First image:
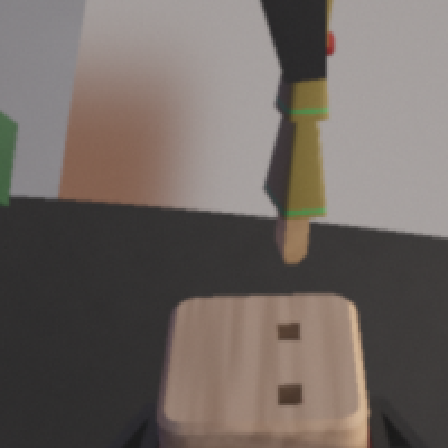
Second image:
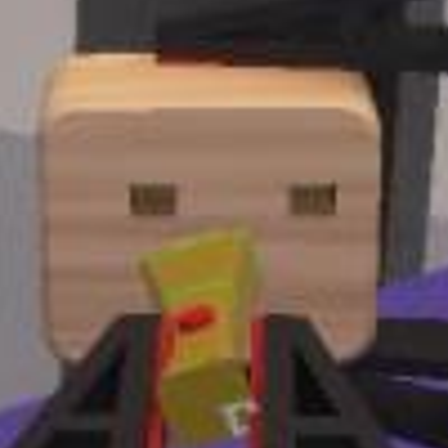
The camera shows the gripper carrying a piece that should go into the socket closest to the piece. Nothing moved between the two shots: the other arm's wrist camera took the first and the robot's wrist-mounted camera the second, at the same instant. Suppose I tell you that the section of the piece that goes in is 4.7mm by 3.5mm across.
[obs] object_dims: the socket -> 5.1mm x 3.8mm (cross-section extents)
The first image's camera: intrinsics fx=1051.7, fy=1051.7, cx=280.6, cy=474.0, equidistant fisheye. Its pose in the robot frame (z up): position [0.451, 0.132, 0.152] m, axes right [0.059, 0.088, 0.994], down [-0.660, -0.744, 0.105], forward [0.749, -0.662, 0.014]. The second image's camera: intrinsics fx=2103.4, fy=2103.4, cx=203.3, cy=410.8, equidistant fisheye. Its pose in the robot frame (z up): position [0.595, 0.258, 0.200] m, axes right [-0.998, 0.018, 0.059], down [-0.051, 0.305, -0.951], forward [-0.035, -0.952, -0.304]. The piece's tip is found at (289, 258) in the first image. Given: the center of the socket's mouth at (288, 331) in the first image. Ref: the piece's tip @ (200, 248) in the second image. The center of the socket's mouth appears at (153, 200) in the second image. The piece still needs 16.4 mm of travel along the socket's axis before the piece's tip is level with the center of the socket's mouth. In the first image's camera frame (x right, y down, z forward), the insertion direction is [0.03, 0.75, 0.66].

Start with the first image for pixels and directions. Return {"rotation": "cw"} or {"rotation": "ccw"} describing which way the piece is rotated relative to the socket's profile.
{"rotation": "ccw"}
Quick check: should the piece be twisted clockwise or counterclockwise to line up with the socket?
clockwise
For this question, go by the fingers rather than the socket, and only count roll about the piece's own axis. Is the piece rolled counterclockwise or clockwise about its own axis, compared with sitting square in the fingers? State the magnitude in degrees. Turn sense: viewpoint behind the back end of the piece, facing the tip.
16.7 degrees counterclockwise
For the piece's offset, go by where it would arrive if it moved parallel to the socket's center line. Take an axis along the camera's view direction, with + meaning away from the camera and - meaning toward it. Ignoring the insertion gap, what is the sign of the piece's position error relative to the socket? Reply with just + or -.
-
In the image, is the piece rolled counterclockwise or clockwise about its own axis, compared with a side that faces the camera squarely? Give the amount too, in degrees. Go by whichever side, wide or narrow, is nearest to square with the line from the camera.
Hard to tell from this view: probably between 8.0 degrees counterclockwise and 41.0 degrees counterclockwise. A closer look or another angle would help.
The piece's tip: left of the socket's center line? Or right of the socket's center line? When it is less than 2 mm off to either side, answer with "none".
none
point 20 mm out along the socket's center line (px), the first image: (285, 222)
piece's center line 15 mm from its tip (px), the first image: (296, 168)
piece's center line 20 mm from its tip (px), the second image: (203, 304)
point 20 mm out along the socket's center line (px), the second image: (151, 265)
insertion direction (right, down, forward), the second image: [-0.01, -0.41, 0.91]
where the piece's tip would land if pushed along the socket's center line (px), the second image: (199, 196)
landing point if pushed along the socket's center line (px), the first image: (292, 348)
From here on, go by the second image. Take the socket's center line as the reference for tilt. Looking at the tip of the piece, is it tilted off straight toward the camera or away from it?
Away
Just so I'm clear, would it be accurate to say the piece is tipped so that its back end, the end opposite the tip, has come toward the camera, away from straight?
Yes
